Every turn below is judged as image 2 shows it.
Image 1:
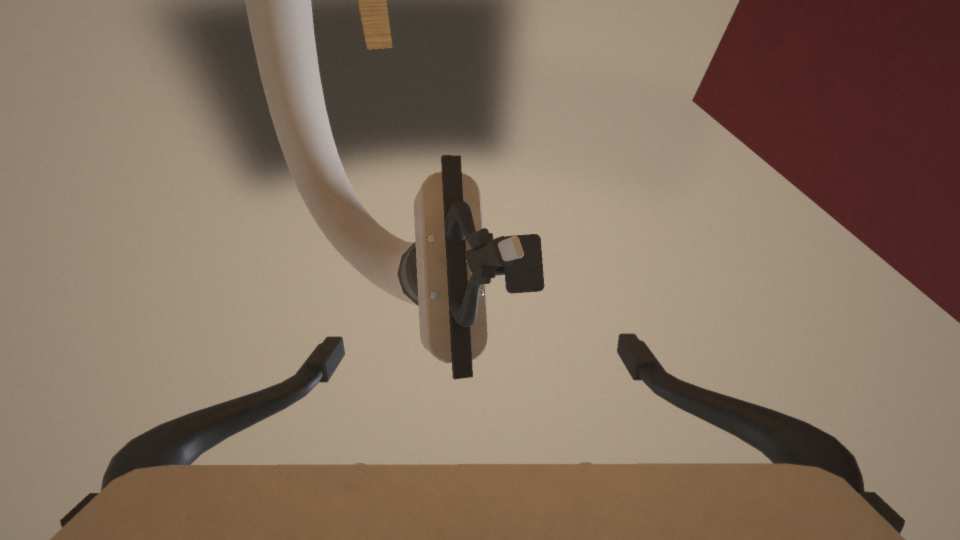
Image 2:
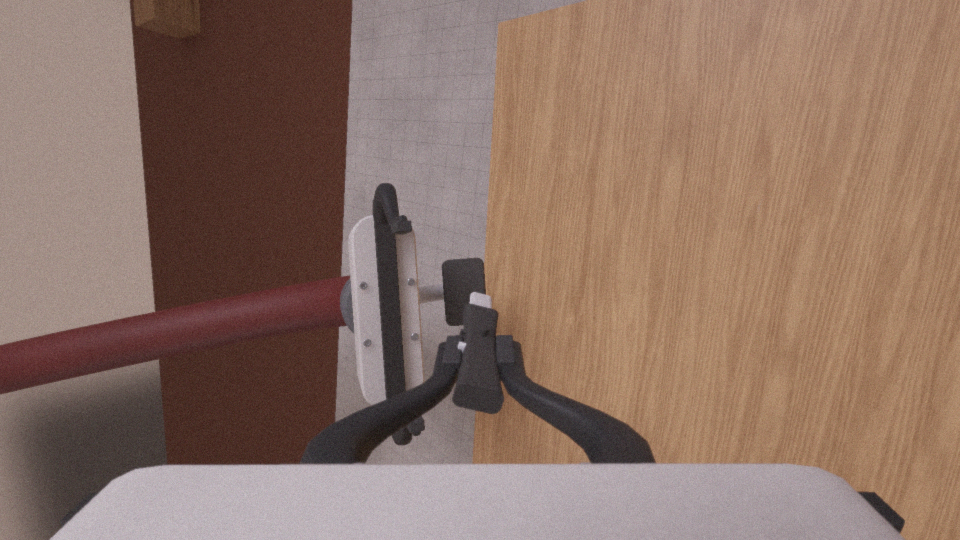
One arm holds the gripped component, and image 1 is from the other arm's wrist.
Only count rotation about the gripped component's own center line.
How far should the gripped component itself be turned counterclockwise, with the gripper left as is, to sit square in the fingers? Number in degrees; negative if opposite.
16
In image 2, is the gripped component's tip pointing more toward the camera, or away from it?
away
